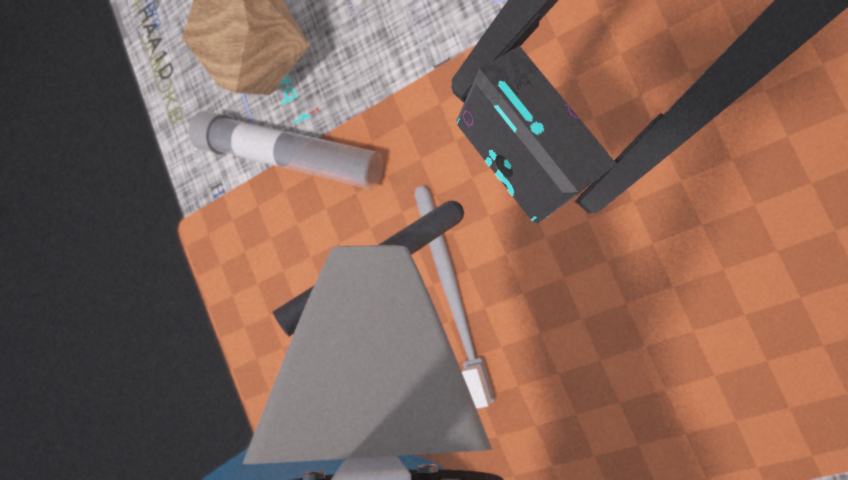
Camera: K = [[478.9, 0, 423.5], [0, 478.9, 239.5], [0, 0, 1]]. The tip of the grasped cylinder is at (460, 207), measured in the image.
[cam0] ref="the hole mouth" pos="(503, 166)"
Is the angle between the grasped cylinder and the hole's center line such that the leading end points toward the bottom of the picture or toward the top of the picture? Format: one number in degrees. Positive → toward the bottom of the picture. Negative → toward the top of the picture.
1
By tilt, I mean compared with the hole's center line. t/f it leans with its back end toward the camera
true
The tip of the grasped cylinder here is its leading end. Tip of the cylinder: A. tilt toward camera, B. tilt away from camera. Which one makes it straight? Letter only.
A
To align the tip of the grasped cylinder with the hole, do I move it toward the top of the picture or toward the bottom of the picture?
up
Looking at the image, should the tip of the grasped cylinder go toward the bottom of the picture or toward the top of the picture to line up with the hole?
up
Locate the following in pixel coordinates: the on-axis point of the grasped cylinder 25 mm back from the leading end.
(387, 254)
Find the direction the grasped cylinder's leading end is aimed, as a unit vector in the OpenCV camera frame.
[0.76, -0.50, 0.42]
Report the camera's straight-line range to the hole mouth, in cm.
13.7 cm
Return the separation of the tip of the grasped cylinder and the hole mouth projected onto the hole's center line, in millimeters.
17.1 mm
